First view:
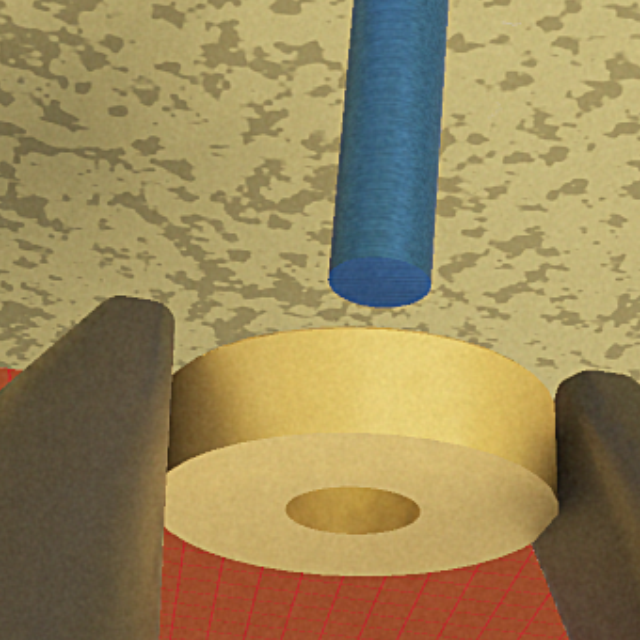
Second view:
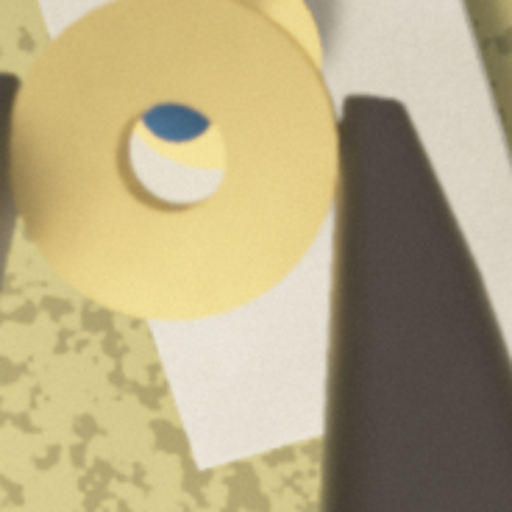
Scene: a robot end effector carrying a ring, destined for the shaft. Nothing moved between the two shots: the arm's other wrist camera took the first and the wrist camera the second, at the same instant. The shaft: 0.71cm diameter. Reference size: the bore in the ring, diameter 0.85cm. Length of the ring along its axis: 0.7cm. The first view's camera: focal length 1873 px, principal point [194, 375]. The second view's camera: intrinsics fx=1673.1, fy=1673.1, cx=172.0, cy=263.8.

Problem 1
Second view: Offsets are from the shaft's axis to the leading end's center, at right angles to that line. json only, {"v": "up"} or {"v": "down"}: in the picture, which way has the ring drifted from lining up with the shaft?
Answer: {"v": "down"}
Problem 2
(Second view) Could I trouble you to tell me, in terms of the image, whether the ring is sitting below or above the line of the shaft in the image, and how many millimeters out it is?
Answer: Below, 2.8 mm
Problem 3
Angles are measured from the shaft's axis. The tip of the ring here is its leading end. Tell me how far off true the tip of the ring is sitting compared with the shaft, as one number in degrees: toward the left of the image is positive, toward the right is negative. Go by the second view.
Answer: -3.6°
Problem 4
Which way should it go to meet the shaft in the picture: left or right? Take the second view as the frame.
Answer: Left
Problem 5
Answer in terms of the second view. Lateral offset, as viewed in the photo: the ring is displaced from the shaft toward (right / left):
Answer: Right
